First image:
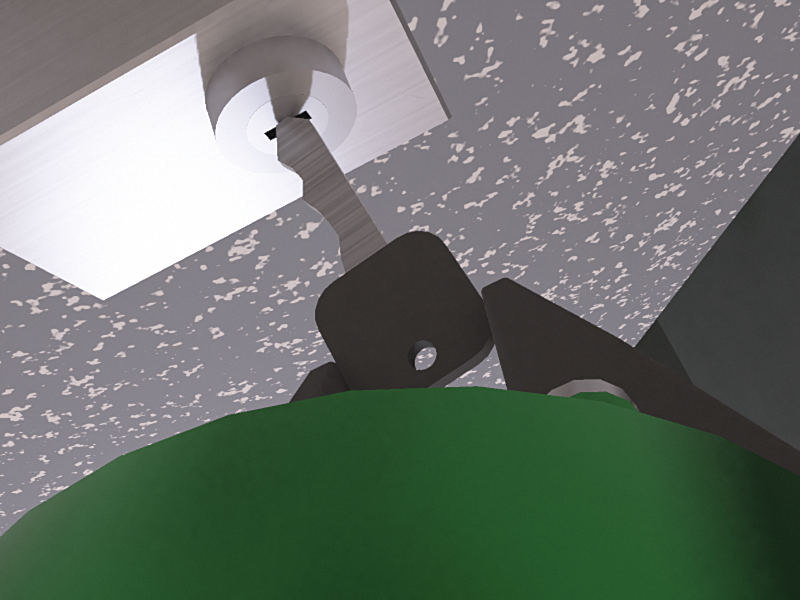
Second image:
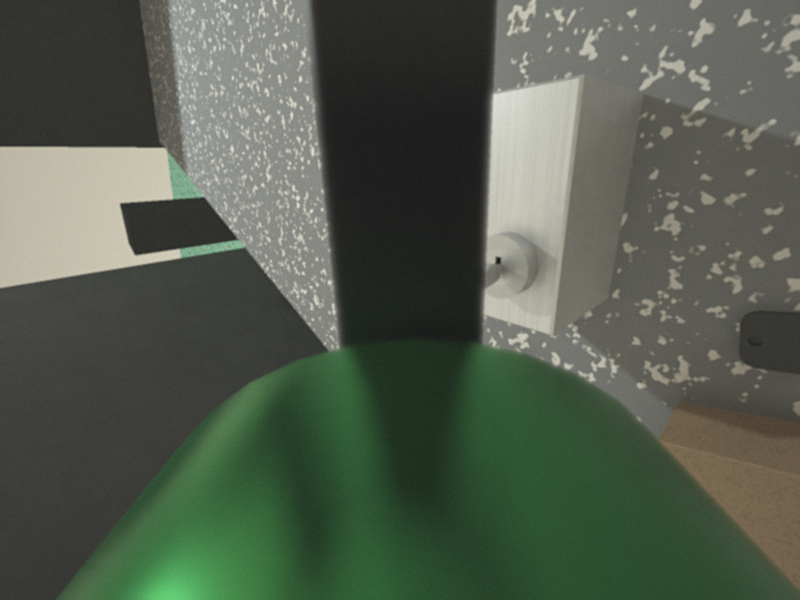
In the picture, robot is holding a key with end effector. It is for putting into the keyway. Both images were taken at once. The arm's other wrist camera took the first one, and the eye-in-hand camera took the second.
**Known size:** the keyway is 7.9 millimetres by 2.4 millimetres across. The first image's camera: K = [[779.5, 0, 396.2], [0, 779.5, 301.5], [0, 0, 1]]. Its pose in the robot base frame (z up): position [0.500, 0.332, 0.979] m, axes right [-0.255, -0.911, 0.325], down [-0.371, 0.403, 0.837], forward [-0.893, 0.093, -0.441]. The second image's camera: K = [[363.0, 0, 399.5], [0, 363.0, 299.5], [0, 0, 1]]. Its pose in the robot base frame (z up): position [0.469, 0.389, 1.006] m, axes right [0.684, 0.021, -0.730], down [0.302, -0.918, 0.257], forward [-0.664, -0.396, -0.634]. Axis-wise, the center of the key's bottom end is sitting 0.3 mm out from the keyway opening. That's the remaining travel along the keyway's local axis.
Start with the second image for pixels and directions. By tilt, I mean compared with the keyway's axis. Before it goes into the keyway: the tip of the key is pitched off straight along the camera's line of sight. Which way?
Toward the lens
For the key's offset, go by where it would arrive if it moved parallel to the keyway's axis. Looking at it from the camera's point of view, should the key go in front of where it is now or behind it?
behind
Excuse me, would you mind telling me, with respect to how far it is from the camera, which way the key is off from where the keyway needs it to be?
Too near the camera
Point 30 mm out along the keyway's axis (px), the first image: (342, 277)
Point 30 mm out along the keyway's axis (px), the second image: (444, 286)
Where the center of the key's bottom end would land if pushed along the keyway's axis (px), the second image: (500, 267)
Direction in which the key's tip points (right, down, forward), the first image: [-0.46, -0.76, 0.47]
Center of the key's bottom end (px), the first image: (284, 124)
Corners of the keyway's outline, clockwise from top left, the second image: (495, 256), (501, 257), (500, 278), (494, 277)
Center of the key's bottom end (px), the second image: (499, 267)
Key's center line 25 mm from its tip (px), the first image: (351, 235)
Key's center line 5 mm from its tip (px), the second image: (491, 272)
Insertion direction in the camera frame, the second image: [0.73, -0.26, 0.63]
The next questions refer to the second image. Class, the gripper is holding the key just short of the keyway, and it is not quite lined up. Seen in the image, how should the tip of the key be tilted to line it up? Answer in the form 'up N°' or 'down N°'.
down 8°
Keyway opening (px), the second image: (497, 267)
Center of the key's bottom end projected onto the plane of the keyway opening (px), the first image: (284, 123)
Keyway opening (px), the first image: (287, 125)
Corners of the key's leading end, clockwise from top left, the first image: (275, 125), (287, 116), (293, 124), (282, 132)
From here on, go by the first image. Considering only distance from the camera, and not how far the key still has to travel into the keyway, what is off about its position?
It is too close to the camera
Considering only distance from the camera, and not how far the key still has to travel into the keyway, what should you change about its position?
Move it farther from the camera
